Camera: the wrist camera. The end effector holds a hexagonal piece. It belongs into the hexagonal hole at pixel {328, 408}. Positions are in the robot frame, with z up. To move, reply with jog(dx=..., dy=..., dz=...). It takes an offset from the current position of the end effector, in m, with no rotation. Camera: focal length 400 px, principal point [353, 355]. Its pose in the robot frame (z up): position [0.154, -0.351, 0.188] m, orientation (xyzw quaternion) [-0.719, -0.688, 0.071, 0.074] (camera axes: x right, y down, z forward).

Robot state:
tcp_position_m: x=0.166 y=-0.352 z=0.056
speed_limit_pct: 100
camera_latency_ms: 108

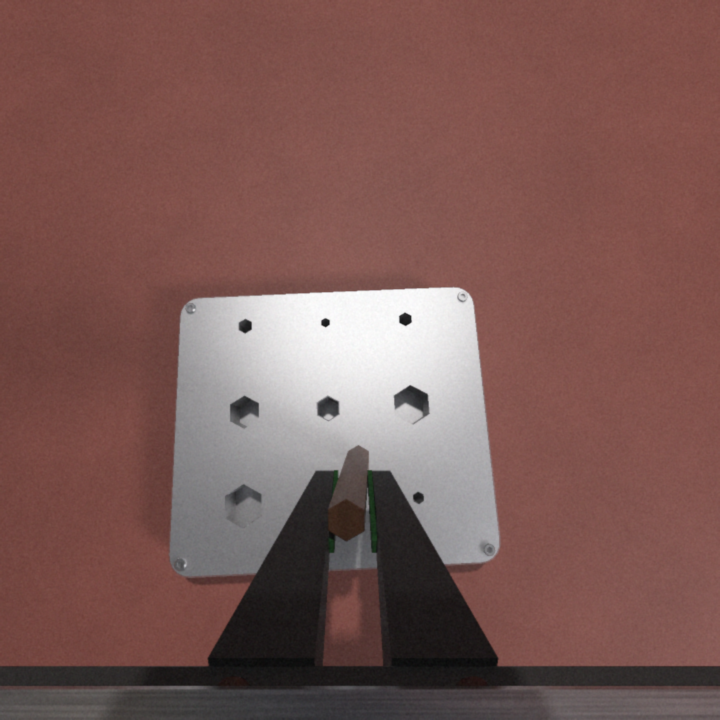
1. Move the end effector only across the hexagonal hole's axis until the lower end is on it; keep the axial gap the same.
jog(dx=-0.020, dy=-0.012, dz=0.000)
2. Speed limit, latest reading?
100%
